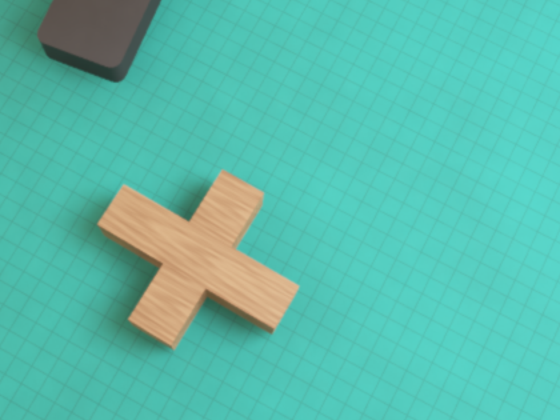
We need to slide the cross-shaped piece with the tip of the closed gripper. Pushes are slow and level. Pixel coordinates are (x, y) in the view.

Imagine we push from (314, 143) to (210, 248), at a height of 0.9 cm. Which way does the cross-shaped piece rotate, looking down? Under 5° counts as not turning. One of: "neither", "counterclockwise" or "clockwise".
neither
